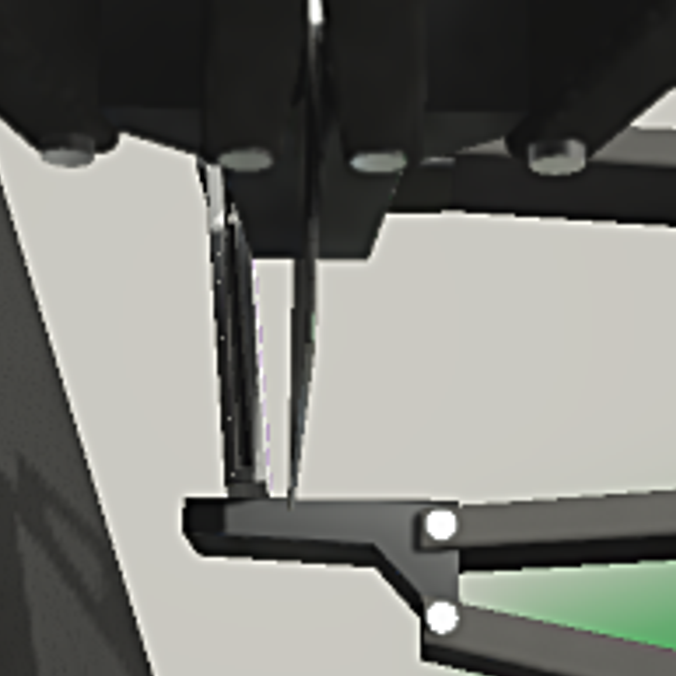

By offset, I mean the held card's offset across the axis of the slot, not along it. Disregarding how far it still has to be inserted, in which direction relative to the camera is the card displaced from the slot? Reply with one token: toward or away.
toward
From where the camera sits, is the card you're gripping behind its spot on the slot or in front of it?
In front
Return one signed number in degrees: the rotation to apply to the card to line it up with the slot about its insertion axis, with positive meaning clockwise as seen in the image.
-5.3
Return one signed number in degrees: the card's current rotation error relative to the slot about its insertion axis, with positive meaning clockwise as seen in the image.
5.3
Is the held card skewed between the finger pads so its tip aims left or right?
Left
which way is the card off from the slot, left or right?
right
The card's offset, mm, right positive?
9.0 mm
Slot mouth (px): (234,307)
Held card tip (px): (293,341)
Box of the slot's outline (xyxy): [219, 160, 249, 463]
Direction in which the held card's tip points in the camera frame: [-0.02, 0.31, 0.95]
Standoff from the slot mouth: 11.9 mm
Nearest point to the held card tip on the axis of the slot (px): (230,282)
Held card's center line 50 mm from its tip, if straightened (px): (288,222)
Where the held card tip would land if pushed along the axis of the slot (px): (294,363)
